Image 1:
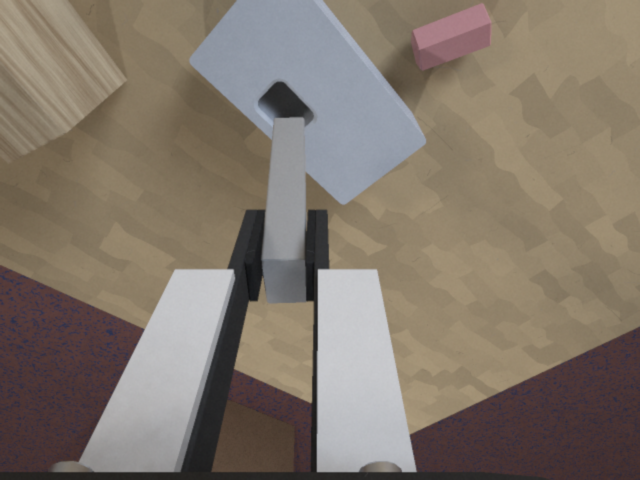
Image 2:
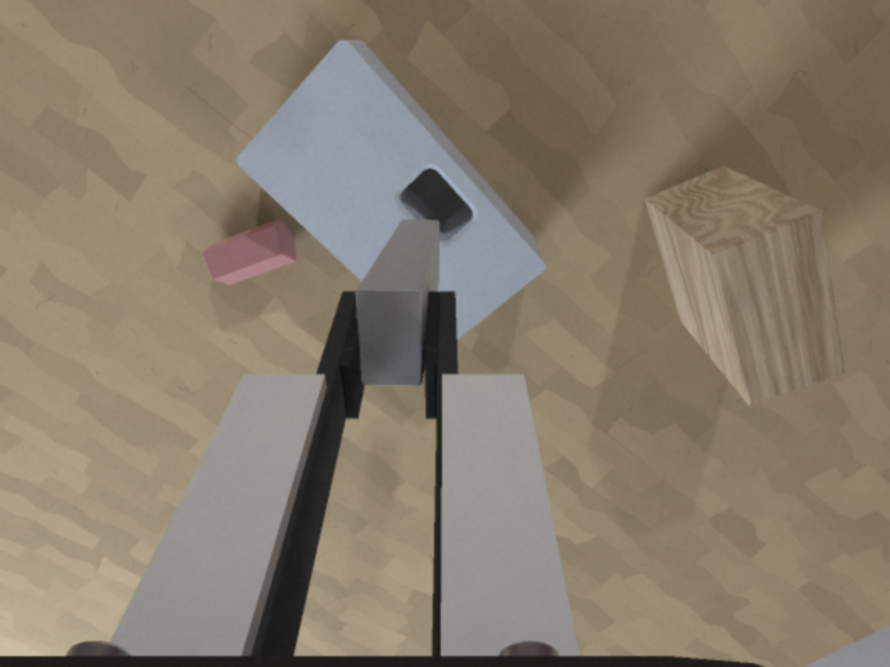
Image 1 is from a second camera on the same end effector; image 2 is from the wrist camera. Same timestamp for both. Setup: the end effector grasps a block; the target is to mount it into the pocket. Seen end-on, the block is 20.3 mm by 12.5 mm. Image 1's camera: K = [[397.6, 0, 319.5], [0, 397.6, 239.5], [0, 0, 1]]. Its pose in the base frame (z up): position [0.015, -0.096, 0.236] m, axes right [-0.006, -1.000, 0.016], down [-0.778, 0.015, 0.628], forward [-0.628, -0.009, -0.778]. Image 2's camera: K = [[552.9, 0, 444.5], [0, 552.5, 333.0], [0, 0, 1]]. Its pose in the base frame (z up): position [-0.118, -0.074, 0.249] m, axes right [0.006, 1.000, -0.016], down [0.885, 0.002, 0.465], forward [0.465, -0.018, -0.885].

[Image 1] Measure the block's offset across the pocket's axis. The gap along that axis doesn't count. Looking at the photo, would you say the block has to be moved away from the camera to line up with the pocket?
Yes
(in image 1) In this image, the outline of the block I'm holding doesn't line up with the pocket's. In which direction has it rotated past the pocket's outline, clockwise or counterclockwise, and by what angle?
Clockwise, 42.8°.
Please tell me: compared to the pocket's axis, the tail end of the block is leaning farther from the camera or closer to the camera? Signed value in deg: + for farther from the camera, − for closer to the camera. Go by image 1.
+6.3
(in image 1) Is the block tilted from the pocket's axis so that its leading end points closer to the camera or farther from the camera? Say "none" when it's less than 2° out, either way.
closer
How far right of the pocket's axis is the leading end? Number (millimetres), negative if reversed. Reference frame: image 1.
+3
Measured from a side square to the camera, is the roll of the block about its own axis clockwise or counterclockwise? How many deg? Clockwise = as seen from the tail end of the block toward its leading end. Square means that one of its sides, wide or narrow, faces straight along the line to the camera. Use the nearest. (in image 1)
counterclockwise, 4.5°
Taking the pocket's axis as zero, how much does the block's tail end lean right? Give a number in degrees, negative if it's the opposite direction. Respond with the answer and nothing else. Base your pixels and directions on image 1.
+2.1
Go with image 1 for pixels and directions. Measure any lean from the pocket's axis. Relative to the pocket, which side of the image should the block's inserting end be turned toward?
Right
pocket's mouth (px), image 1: (285, 111)
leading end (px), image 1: (290, 139)
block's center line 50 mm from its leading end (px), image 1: (287, 218)
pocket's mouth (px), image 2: (436, 207)
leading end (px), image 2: (420, 251)
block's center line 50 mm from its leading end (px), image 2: (404, 296)
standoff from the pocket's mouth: 41 mm
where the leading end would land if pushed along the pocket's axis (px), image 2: (426, 216)
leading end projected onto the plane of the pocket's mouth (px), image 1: (293, 104)
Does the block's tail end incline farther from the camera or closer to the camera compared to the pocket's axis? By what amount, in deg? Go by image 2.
closer, 6.3°
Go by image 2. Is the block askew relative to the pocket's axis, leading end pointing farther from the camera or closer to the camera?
farther
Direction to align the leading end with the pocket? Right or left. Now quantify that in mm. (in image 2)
right, 3 mm
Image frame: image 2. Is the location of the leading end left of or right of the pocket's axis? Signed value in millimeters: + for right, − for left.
-3
